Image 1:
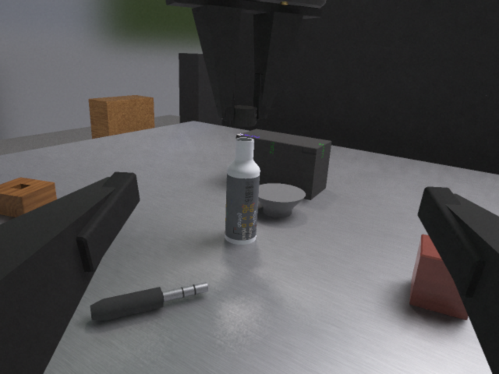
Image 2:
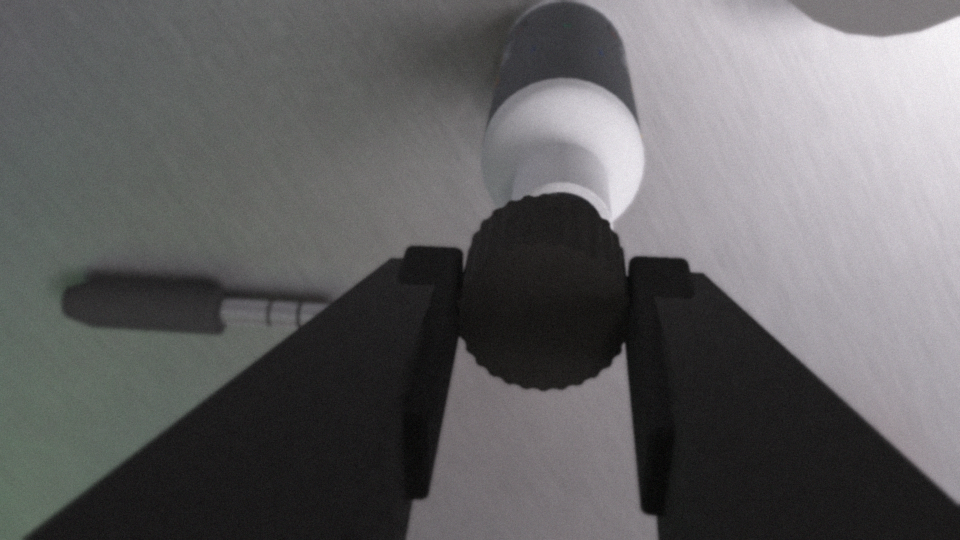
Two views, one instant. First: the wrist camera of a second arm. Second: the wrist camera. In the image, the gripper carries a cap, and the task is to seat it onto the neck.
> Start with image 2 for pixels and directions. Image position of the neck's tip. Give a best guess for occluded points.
(560,231)
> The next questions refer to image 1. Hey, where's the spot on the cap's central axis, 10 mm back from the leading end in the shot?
(243,111)
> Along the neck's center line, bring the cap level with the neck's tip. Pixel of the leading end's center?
(242,139)
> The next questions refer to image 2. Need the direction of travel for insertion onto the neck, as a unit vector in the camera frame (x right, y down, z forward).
[0.08, -0.48, 0.87]
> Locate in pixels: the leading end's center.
(545,265)
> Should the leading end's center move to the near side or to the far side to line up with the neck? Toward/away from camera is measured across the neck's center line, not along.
far side
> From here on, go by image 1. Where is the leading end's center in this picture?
(242,124)
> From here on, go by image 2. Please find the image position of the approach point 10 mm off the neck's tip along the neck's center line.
(559,265)
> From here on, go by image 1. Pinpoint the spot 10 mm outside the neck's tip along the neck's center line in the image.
(245,126)
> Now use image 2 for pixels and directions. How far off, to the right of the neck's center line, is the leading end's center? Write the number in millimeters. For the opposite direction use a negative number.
-2
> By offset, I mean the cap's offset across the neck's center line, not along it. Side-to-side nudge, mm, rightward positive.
2 mm
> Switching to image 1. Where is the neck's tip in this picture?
(244,139)
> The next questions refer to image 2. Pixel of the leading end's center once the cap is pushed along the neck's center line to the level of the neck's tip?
(547,225)
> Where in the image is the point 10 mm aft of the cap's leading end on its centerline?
(543,306)
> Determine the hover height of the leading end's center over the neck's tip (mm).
12 mm
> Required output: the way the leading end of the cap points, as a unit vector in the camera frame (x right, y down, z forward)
[0.08, -0.48, 0.87]
